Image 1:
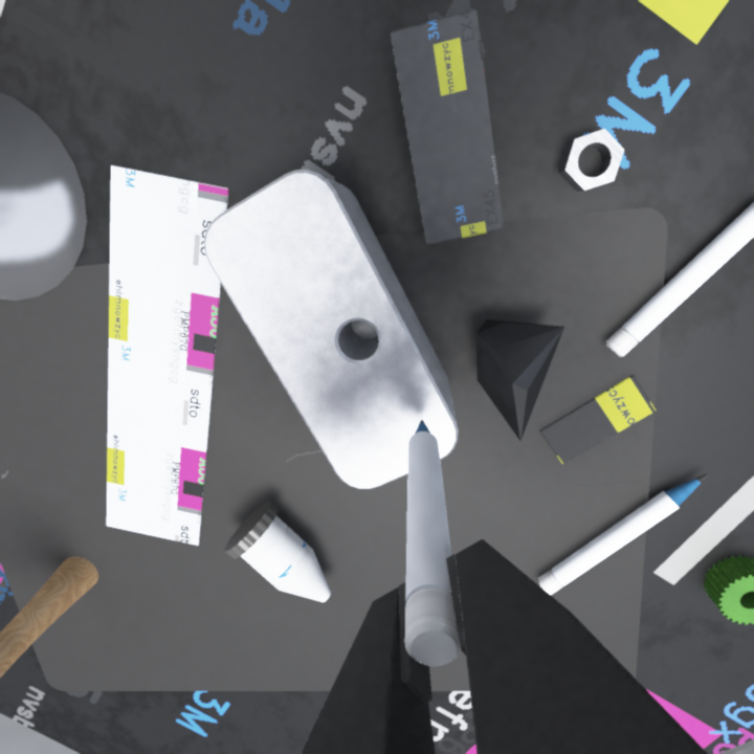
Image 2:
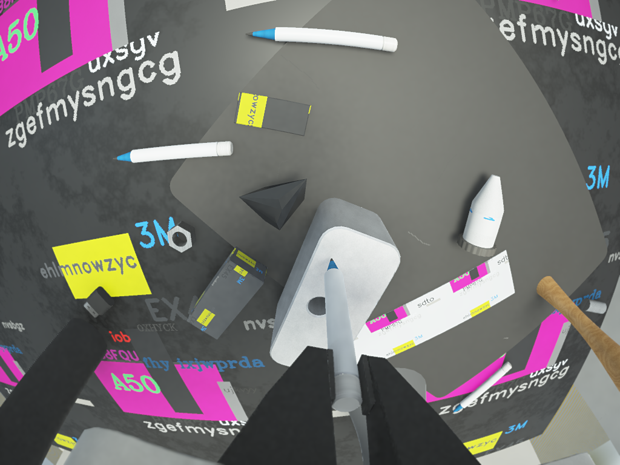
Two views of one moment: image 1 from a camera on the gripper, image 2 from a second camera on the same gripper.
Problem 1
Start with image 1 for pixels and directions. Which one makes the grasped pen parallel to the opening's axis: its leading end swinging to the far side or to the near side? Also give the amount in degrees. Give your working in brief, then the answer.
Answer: Leading end at (422, 420)
50 mm back along its center line: (425, 497)
If it were straight, that would be at (423, 495)
The difference has a component of 0.8 px to the far side
At about 3.41 px/mm, that's 0.8 / 3.41 = 0.2 mm
Its rear end leans asin(0.2 / 50) = 0° that way
Answer: 0 degrees
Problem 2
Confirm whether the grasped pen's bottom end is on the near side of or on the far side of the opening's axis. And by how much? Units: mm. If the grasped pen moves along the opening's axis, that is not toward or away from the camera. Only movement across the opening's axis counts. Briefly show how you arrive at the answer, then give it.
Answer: Image 1: leading end at (422, 420), opening at (358, 341)
Image 2: leading end at (331, 259), opening at (319, 307)
Let g be the gap along the axis, d the offset away from image 1's camera, and s the offset to the right in image 1
s ≈ 27.2 mm
In image 1 it looks 14.5 mm out along the axis: 0.26 g + 0.92 d - 0.3 s = 14.5
In image 2 it looks -26.3 mm out along the axis: 0.6 g - 0.39 d - 0.7 s = -26.3
Solving: g = 3.3 mm, d = 23.7 mm
Answer: Far side, 23.7 mm
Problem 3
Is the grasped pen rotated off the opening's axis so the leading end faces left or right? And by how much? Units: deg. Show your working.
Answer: Leading end at (422, 420)
50 mm back along its center line: (425, 497)
If it were straight, that would be at (423, 495)
The difference has a component of 3.1 px right
At about 3.88 px/mm, that's 3.1 / 3.88 = 0.8 mm
Its rear end leans asin(0.8 / 50) = 1° that way, so its leading end points left
Answer: Left, 1 degree
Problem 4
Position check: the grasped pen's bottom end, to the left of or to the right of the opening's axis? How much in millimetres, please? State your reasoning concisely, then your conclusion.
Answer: Leading end at (422, 420), opening at (358, 341)
Gap along the axis ≈ 3.4 mm
Pushed straight in, it lands at (422, 417)
Its miss has a component of 76.5 px right
Scale that way ≈ 2.81 px/mm
Offset = 76.5 / 2.81 = 27.2 mm
Answer: Right, 27.2 mm
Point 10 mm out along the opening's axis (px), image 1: (354, 348)
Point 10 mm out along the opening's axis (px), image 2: (319, 317)
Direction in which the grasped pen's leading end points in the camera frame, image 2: [0.01, -0.38, 0.93]
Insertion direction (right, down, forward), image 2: [0.01, -0.39, 0.92]
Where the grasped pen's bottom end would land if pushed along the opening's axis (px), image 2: (331, 256)
